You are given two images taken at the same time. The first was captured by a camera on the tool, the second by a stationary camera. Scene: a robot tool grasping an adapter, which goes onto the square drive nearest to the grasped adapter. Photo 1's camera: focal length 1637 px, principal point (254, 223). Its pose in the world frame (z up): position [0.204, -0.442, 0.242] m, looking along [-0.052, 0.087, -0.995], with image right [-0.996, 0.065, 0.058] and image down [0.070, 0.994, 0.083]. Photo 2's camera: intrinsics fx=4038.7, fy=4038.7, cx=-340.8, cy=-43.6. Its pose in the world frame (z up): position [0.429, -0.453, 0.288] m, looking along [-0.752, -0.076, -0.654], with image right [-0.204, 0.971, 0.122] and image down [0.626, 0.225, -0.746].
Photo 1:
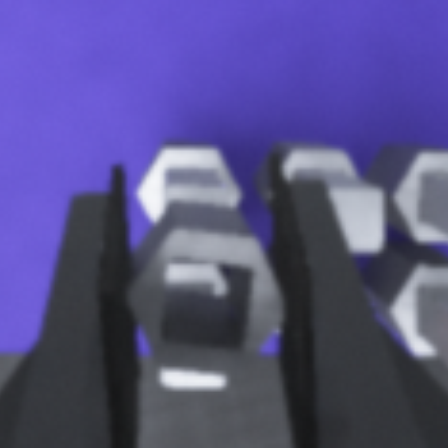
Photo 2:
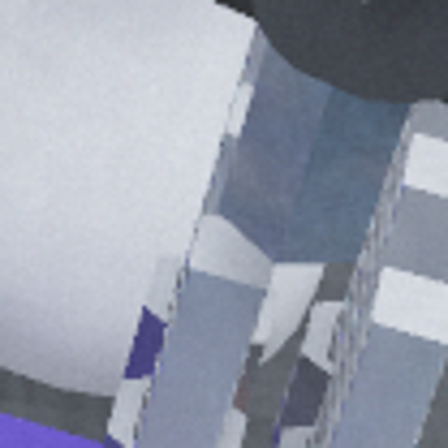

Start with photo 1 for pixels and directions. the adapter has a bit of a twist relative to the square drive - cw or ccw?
cw
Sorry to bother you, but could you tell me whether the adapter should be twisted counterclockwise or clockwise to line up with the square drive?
Counterclockwise
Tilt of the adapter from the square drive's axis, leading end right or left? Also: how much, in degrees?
0 degrees
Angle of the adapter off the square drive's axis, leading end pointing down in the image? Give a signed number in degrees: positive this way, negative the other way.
0
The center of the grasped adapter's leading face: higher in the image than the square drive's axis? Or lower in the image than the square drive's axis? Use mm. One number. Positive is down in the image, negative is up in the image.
3.6
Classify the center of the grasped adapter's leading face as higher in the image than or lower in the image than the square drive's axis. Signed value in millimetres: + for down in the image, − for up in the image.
3.6
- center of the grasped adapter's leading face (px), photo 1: (196, 257)
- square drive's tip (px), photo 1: (196, 217)
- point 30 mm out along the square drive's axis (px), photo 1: (204, 245)
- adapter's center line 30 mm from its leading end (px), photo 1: (205, 296)
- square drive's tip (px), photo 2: (235, 251)
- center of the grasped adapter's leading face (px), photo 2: (297, 213)
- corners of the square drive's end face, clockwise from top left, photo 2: (202, 212), (282, 235), (268, 290), (187, 266)
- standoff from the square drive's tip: 5.6 mm
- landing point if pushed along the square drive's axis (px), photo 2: (280, 264)
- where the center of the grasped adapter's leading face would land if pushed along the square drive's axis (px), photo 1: (195, 252)
